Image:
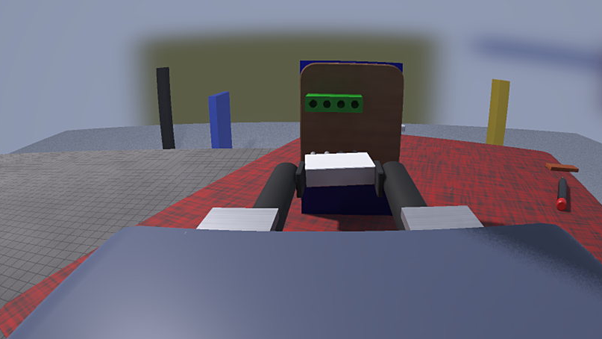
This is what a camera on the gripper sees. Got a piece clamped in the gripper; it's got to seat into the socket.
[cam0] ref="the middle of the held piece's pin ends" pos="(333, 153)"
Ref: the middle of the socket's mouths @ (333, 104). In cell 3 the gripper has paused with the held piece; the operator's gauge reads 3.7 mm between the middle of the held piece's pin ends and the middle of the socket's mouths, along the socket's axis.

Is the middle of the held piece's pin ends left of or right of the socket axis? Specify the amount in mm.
0 mm
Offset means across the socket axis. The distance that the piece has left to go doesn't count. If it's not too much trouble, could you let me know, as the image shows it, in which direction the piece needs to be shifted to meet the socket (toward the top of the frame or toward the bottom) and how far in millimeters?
Toward the top of the frame, 28 mm
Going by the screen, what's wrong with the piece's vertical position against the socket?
It's low
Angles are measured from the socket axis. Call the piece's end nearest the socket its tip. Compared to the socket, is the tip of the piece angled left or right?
Left.
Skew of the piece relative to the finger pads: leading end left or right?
Left
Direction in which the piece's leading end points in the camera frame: [-0.05, -0.32, 0.95]
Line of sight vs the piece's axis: 16 deg
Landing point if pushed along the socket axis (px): (333, 152)
